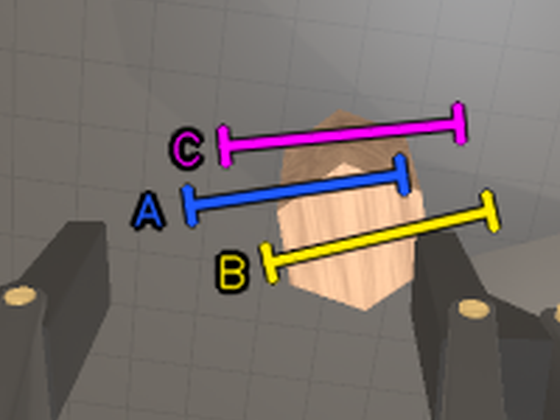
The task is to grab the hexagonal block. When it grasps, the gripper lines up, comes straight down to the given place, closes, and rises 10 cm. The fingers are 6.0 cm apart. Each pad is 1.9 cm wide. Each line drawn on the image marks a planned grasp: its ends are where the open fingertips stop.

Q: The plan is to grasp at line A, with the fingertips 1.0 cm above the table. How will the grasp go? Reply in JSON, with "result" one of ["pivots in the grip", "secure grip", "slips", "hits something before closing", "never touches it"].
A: {"result": "hits something before closing"}
